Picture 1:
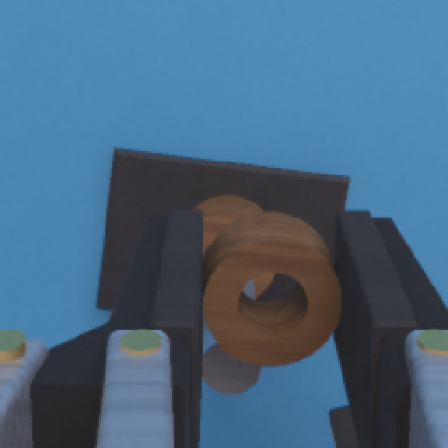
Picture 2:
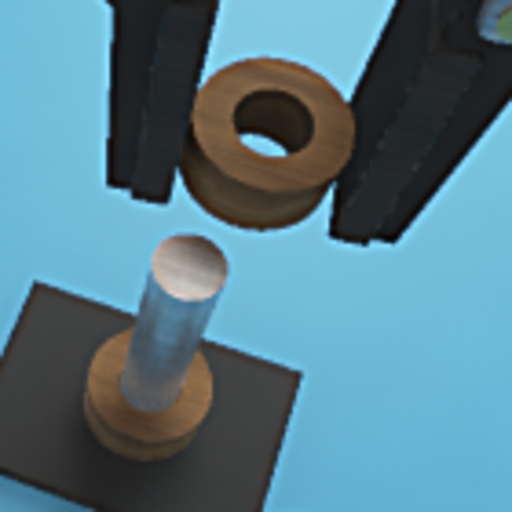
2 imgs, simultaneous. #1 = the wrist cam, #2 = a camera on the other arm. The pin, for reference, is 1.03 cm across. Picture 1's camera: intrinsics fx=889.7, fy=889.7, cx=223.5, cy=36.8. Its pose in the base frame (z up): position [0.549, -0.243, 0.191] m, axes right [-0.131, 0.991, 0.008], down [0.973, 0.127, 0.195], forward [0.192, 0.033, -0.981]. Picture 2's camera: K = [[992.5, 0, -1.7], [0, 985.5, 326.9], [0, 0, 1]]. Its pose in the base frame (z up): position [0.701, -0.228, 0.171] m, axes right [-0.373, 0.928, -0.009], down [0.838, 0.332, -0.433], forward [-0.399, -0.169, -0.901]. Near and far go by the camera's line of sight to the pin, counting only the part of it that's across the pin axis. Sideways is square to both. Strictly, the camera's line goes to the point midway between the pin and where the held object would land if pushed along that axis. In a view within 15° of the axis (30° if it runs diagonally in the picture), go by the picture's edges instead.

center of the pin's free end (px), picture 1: [230, 367]
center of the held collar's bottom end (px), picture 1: [266, 271]
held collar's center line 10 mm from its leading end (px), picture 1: [272, 302]
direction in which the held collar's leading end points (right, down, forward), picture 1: [-0.04, -0.22, 0.97]
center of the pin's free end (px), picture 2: [189, 266]
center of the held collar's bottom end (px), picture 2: [253, 166]
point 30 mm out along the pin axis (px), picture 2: [236, 129]
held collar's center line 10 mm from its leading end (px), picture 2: [272, 125]
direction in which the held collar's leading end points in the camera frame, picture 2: [-0.01, 0.40, 0.91]
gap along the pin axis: 1 mm
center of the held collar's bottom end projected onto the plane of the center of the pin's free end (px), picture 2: [252, 169]
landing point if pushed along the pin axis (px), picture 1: [266, 269]
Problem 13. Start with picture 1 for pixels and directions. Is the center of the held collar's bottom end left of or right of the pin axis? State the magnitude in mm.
7 mm right
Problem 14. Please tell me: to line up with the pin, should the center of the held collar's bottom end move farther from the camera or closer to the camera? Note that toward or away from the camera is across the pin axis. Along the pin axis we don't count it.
farther
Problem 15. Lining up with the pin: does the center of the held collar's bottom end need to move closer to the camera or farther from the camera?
farther
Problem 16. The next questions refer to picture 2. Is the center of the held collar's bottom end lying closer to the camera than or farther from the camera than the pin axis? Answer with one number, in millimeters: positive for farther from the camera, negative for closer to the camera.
18
